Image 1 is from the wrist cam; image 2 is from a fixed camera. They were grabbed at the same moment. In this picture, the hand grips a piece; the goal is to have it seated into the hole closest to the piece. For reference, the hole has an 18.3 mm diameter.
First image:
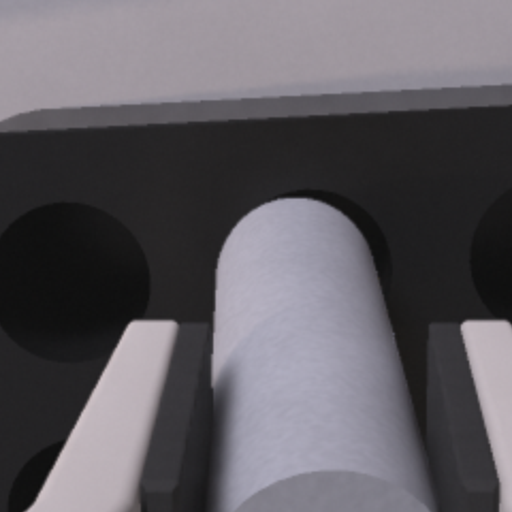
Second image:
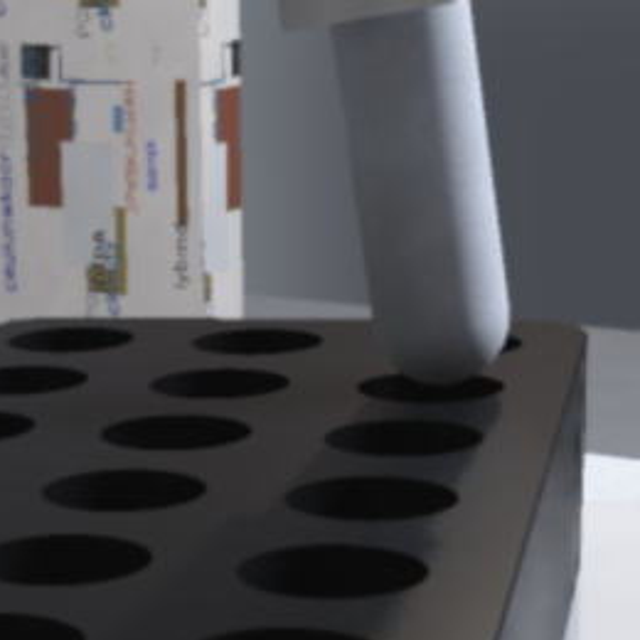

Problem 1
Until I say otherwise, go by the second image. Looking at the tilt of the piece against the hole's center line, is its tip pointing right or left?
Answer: right
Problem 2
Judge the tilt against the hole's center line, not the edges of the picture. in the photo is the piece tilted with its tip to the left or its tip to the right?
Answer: right
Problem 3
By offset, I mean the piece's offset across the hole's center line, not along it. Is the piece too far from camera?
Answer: Yes
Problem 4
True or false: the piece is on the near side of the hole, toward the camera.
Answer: False
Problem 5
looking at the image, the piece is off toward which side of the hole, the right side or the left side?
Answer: the right side
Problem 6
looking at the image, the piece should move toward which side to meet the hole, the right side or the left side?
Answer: the left side
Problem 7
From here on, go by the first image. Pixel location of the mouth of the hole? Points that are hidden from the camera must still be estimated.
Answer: x=310, y=270
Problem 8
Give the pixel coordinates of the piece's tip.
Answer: x=293, y=252
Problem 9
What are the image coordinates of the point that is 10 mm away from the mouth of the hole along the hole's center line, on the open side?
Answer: x=309, y=288
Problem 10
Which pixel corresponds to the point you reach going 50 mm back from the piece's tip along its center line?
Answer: x=314, y=450
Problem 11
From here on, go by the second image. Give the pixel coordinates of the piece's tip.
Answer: x=449, y=381
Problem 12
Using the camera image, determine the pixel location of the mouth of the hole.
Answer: x=430, y=386
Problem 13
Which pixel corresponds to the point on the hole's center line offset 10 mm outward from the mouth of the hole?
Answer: x=431, y=308
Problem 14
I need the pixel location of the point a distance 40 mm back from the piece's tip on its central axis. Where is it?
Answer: x=406, y=65
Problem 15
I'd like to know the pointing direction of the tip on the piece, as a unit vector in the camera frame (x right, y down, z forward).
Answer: [0.20, 0.94, 0.28]
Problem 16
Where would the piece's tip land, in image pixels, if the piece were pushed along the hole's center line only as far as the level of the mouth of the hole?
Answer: x=449, y=384
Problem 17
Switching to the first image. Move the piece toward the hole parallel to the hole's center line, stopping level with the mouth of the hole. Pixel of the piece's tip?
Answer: x=293, y=252
